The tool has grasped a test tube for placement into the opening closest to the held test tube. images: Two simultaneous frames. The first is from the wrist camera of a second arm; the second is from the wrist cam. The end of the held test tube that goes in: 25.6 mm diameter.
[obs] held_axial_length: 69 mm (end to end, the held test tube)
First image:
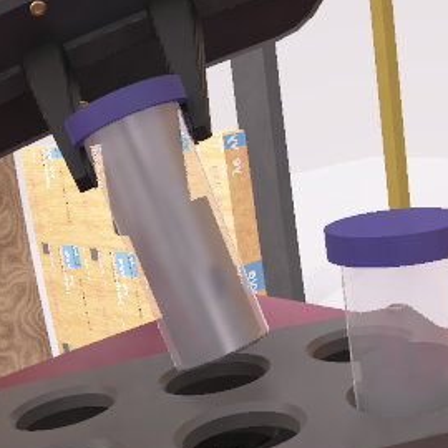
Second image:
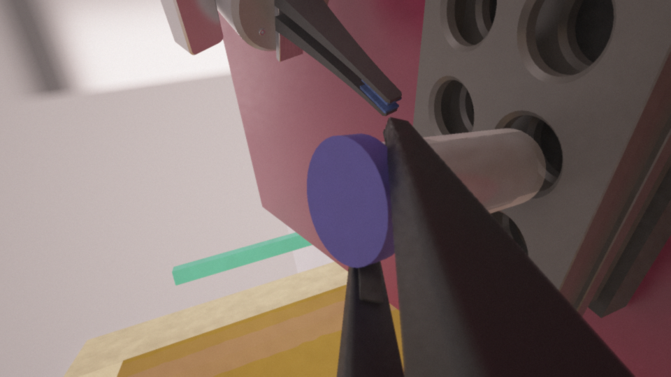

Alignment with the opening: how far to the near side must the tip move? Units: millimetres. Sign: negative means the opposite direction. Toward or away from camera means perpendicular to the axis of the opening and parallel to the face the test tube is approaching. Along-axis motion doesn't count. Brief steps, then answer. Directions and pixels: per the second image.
The second image: tip at [507, 166], opening at [523, 155]
The first image: tip at [224, 352], opening at [213, 373]
Let g be the gap along the axis, d the offset away from the second image's camera, and s the offset downward in the second image
s ≈ 2.3 mm
In the second image it looks 5.4 mm out along the axis: 0.71 g + 0.7 d - 0.01 s = 5.4
In the first image it looks 4.6 mm out along the axis: 0.95 g - 0.23 d + 0.22 s = 4.6
Solving: g = 5.0 mm, d = 2.7 mm
=> 2.7
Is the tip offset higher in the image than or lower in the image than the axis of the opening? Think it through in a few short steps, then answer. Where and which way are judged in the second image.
Tip at [507, 166], opening at [523, 155]
Gap along the axis ≈ 4.9 mm
Pushed straight in, it lands at [519, 163]
Its miss has a component of 7.0 px toward the bottom of the picture
Scale that way ≈ 2.99 px/mm
Offset = 7.0 / 2.99 = 2.3 mm
=> lower
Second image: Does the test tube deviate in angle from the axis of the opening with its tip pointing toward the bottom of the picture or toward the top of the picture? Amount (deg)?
down, 2°
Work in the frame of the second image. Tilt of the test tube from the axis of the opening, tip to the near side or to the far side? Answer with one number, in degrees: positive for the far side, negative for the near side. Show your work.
If it were straight, the test tube would be seen about 48° from end-on
It's seen about 31° from end-on
Its back end leans 48 - 31 = 17° to the near side, so its tip points to the far side
=> 17
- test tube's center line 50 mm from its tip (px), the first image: [149, 170]
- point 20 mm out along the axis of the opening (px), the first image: [201, 298]
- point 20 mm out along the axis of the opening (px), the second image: [474, 168]
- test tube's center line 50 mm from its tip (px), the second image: [400, 189]
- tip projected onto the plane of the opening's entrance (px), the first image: [227, 371]
